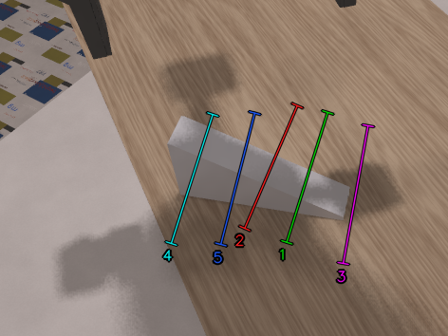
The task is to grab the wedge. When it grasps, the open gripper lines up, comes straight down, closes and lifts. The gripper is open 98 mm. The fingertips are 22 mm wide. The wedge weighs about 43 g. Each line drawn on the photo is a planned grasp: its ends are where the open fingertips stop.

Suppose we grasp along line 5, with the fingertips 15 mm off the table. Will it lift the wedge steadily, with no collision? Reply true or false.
true
